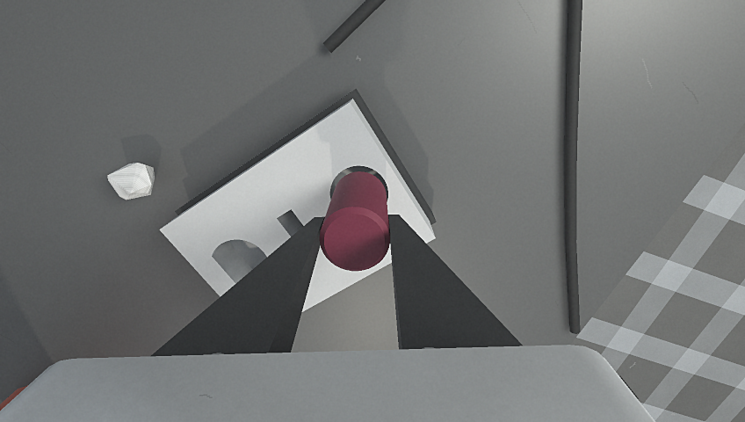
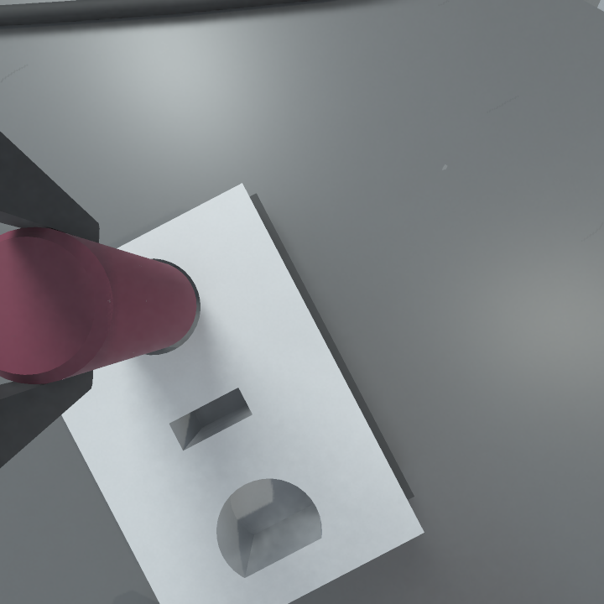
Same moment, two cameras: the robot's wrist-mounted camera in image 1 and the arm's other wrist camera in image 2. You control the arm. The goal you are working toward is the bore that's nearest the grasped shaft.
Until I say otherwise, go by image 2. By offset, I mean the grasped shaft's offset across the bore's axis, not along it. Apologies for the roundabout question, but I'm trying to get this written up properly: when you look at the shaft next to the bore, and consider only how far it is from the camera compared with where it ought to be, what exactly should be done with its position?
Move it farther from the camera
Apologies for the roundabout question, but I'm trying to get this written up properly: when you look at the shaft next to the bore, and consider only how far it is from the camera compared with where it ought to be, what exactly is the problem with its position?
It's too close to the camera
